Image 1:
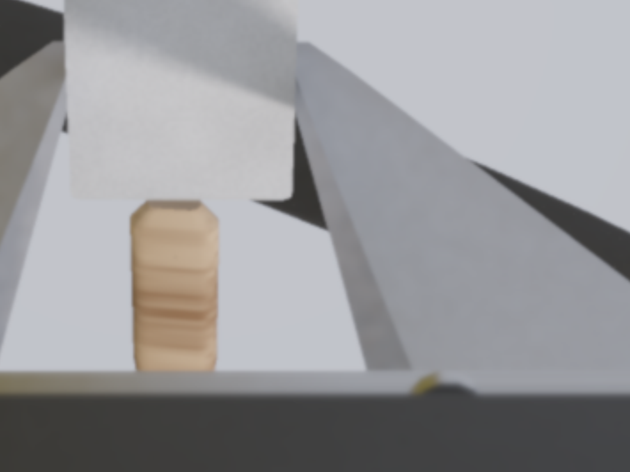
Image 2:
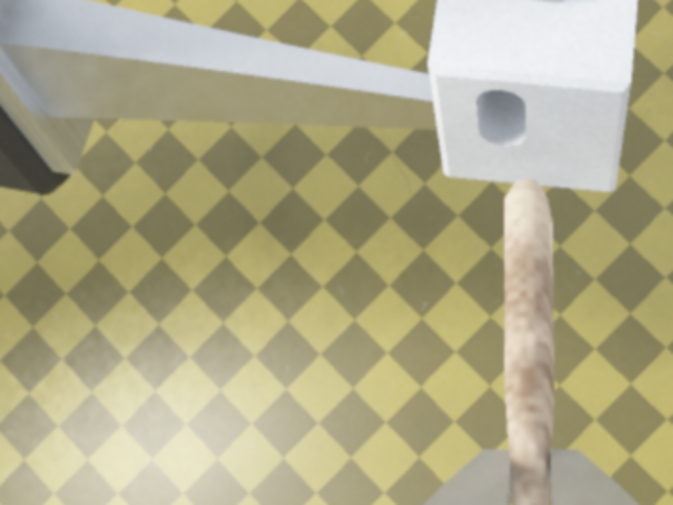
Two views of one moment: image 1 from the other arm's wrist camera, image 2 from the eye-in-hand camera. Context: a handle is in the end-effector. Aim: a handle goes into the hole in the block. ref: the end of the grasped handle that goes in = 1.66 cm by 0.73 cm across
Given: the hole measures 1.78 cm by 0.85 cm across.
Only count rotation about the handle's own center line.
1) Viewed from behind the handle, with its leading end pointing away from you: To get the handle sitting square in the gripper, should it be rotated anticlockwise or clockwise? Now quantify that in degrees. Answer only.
Clockwise, 6 deg
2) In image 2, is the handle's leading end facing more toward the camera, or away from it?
Away
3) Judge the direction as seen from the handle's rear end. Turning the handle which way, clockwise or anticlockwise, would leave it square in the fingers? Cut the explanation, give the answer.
Clockwise
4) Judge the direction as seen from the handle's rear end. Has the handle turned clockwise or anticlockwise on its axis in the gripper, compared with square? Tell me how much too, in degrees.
Anticlockwise, 6 deg
